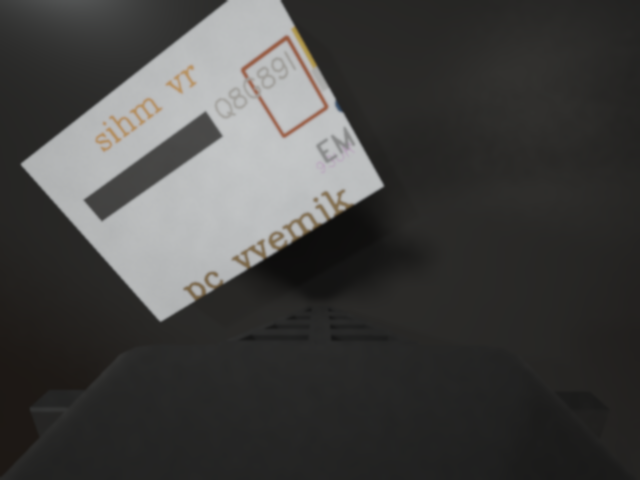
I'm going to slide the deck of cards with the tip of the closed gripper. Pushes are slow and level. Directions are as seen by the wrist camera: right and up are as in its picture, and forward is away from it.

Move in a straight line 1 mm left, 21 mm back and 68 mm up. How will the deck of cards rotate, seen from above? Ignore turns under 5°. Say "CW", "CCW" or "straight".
CCW

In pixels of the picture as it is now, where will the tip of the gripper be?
(316, 115)

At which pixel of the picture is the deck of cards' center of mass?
(213, 172)

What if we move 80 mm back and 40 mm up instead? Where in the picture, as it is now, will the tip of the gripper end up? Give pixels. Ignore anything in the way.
(319, 146)
